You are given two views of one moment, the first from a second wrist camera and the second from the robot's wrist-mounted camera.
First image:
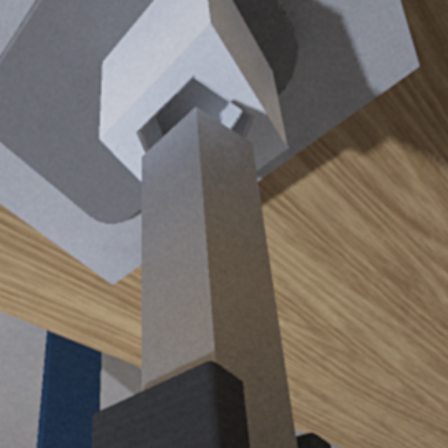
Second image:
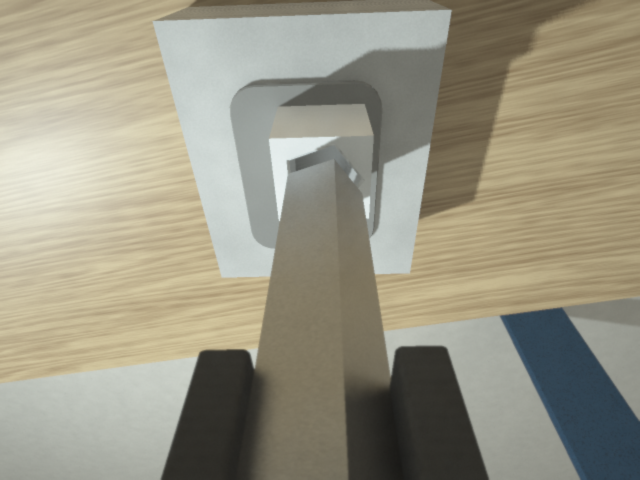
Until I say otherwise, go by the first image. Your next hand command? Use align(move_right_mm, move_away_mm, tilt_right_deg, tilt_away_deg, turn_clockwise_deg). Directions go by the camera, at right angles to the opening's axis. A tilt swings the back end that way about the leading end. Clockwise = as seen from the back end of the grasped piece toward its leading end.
align(0.1, 0.1, 0, 0, 0)
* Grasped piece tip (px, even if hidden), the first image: [195, 164]
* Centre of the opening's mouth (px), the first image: [194, 143]
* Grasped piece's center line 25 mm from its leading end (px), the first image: [200, 234]
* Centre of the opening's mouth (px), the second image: [322, 181]
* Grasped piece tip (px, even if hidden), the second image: [322, 192]
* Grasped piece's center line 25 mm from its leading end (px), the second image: [321, 234]
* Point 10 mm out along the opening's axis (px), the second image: [322, 195]
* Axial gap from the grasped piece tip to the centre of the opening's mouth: 8.2 mm
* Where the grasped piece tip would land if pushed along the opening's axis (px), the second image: [322, 181]
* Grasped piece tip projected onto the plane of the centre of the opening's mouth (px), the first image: [194, 143]
